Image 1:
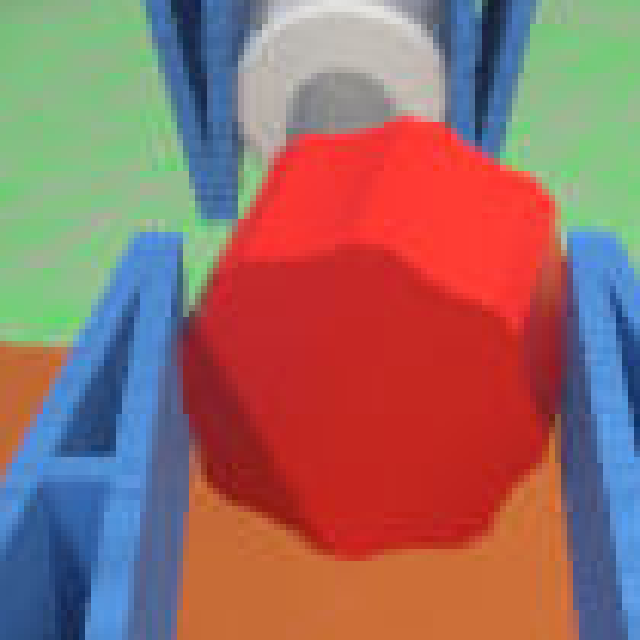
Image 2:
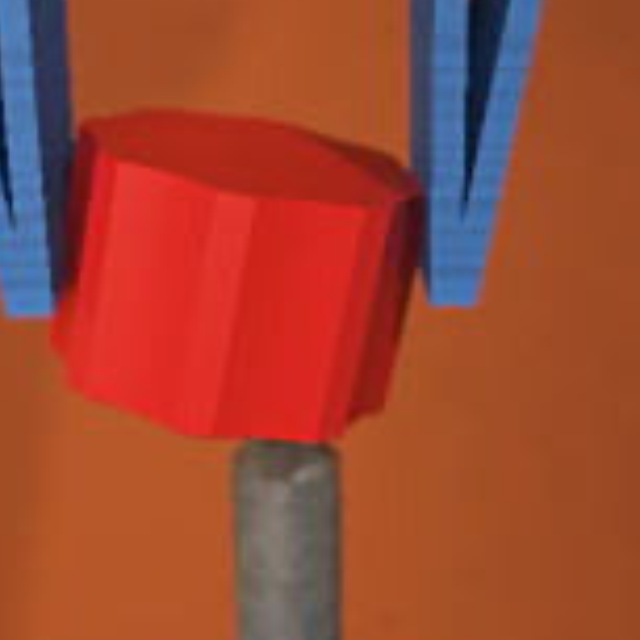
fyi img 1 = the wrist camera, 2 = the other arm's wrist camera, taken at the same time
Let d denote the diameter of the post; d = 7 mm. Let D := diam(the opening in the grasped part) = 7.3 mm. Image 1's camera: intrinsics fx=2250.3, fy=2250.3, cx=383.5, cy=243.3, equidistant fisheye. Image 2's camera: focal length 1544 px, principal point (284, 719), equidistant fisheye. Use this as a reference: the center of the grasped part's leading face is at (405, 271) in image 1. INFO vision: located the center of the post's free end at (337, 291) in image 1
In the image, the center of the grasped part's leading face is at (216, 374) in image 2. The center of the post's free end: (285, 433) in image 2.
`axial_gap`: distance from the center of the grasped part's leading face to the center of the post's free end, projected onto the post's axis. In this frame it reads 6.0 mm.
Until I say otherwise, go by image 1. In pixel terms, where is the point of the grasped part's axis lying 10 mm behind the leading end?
(367, 373)
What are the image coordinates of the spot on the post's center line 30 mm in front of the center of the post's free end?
(331, 635)
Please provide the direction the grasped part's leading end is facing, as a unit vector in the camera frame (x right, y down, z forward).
[0.20, -0.51, 0.84]
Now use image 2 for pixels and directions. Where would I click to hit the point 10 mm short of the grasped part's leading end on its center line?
(247, 208)
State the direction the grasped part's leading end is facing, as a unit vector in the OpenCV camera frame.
[-0.19, 0.82, 0.55]
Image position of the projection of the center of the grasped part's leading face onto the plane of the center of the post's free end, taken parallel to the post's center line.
(220, 469)
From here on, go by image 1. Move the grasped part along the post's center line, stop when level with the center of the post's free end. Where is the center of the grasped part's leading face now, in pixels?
(404, 215)
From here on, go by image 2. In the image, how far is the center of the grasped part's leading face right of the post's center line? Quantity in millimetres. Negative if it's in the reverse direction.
-4.0
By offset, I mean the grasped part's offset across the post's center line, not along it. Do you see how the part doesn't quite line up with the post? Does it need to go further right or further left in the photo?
It needs to go further right.
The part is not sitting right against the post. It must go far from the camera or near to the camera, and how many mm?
Far from the camera, by 5.1 mm.
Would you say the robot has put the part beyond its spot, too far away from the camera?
No
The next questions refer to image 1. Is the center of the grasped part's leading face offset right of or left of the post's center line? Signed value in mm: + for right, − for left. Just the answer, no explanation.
3.8
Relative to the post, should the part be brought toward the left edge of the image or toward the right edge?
It should be brought toward the left edge.
